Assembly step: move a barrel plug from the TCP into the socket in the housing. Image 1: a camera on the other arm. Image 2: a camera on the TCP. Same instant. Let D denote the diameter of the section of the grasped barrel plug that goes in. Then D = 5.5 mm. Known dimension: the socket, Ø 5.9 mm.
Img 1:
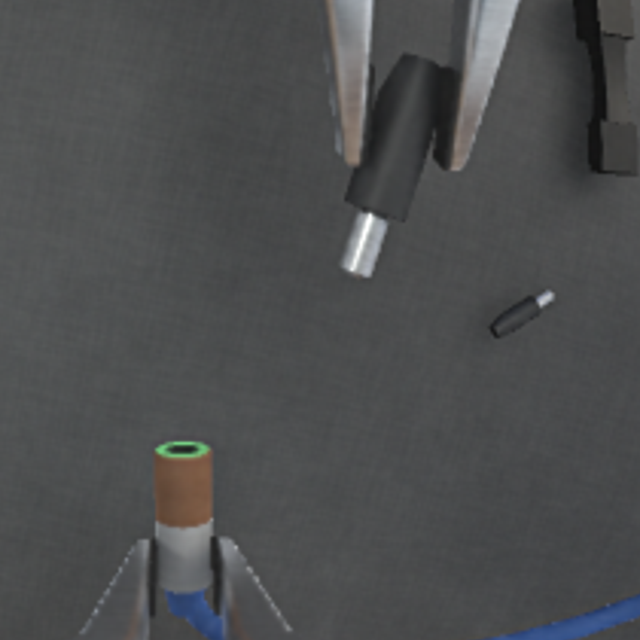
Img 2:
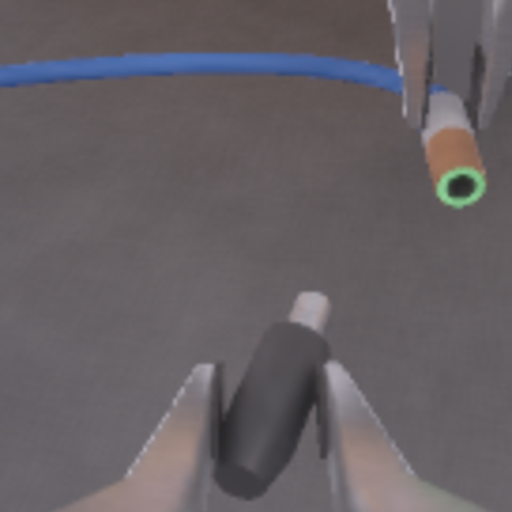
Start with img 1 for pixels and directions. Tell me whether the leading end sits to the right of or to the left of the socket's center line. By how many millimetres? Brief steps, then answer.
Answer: Leading end at [352, 276], socket at [182, 449]
Gap along the axis ≈ 28.4 mm
Pushed straight in, it lands at [348, 446]
Its miss has a component of 166.5 px right
Scale that way ≈ 6.03 px/mm
Offset = 166.5 / 6.03 = 27.6 mm
Answer: 27.6 mm right

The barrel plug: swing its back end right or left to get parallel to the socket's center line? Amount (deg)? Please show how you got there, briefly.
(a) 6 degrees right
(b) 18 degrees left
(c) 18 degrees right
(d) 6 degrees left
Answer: Leading end at [352, 276]
30 mm back along its center line: [409, 100]
If it were straight, that would be at [350, 91]
The difference has a component of 57.0 px right
At about 6.17 px/mm, that's 57.0 / 6.17 = 9.2 mm
Its back end leans asin(9.2 / 30) = 18° that way, so its leading end points left
Answer: b

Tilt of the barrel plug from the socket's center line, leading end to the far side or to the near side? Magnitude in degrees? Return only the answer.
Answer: 4 degrees to the far side
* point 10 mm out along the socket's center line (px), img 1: [181, 390]
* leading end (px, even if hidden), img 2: [315, 302]
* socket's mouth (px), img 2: [461, 187]
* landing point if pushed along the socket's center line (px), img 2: [308, 186]

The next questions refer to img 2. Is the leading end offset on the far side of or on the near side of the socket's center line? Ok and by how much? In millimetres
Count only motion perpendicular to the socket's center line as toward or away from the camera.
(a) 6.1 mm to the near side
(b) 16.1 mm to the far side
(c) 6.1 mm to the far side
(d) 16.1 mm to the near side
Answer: a
